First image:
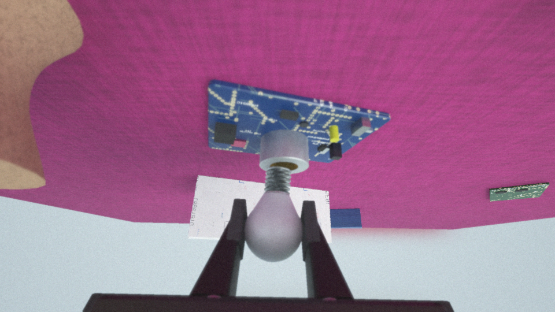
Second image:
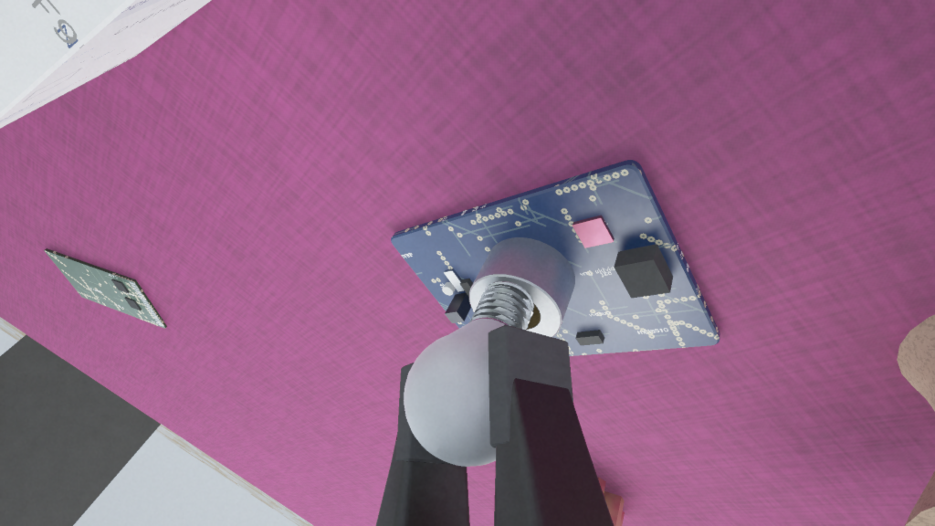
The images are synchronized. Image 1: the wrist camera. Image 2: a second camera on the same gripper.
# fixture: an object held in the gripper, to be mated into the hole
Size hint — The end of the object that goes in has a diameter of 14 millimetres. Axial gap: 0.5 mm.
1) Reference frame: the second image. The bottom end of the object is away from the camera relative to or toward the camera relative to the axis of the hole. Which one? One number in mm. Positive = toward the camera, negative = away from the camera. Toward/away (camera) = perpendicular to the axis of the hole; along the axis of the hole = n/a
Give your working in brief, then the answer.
The second image: leading end at [509, 299], hole at [513, 310]
The first image: leading end at [278, 170], hole at [284, 166]
Let g be the gap along the axis, d the offset away from the second image's camera, and s the offset to the right in the second image
s ≈ -2.3 mm
In the second image it looks -2.2 mm out along the axis: 0.79 g + 0.62 d + 0.01 s = -2.2
In the first image it looks -2.8 mm across the axis (right is positive): 0.89 d - 0.45 s = -2.8
Solving: g = 0.6 mm, d = -4.3 mm
Answer: +4.3
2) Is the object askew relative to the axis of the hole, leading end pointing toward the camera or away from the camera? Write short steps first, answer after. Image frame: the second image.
If it were straight, the object would be seen about 51° from end-on
It's seen about 48° from end-on
Its tail end leans 51 - 48 = 3° toward the camera, so its leading end points away from the camera
Answer: away
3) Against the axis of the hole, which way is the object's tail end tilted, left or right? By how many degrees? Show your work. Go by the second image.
Leading end at [509, 299]
30 mm back along its center line: [470, 393]
If it were straight, that would be at [465, 394]
The difference has a component of 3.9 px right
At about 4.54 px/mm, that's 3.9 / 4.54 = 0.9 mm
Its tail end leans asin(0.9 / 30) = 2° that way, so its leading end points left
Answer: 2° right
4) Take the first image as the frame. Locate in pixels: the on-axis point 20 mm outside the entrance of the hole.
[283, 205]
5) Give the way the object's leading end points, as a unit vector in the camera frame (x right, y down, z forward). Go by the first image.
[0.08, -0.92, 0.38]
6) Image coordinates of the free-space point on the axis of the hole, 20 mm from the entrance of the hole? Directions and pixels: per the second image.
[487, 370]
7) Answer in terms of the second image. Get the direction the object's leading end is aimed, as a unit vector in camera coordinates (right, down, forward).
[0.34, -0.64, 0.69]
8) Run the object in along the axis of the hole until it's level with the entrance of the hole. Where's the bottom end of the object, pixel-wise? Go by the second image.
[509, 297]
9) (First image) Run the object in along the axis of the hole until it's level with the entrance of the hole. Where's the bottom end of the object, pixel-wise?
[278, 169]
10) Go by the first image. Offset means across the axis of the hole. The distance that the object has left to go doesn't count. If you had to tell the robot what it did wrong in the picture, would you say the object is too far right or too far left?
I'd say it's too far left.
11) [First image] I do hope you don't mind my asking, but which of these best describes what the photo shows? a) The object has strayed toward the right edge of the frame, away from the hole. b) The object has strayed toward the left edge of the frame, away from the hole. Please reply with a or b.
b
